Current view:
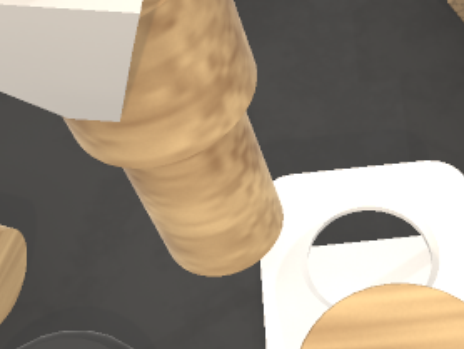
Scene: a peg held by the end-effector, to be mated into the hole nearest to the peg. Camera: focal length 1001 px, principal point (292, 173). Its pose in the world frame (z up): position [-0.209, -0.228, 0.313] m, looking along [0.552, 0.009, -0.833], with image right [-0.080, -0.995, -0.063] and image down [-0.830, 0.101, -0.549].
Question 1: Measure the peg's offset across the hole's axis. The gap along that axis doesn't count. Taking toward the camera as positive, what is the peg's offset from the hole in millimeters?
-8.7 mm

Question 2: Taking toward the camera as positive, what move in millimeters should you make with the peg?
8.7 mm

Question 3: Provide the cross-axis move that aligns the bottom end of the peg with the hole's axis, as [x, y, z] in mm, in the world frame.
[-7.9, -37.1, 0.0]

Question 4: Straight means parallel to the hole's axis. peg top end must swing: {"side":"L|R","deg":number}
{"side":"R","deg":8}

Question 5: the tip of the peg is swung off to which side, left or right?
right

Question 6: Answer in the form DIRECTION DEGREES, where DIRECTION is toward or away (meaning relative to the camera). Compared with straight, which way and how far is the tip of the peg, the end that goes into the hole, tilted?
toward 7

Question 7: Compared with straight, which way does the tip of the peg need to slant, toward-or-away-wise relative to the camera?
Away from the camera

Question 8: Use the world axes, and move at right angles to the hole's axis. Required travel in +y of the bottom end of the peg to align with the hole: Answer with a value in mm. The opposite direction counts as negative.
-37.1

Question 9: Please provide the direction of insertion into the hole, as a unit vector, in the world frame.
[0.00, 0.00, -1.00]

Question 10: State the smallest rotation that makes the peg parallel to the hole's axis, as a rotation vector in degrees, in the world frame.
[9, -6, 0]
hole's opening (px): (369, 255)
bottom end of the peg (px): (224, 225)
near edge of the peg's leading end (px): (226, 275)
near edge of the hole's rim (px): (378, 311)
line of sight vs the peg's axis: 40 deg
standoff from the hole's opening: 9.9 mm
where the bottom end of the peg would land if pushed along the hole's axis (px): (228, 243)
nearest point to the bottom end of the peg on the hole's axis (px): (369, 237)
